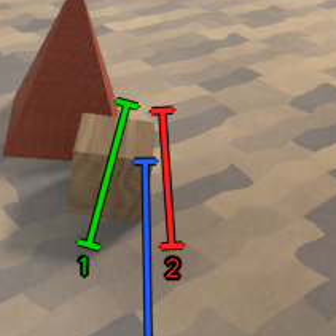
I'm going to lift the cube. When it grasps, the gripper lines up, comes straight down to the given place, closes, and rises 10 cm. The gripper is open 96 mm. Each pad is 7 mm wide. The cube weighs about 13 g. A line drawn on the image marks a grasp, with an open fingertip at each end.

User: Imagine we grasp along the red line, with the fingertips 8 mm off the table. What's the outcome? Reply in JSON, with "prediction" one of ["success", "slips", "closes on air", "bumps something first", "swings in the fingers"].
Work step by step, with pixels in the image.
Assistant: Open fingertips: [171, 246] and [162, 110]
Way in: clear.
Between the pads: nothing. They close 5 mm to the side of it.
Answer: {"prediction": "closes on air"}
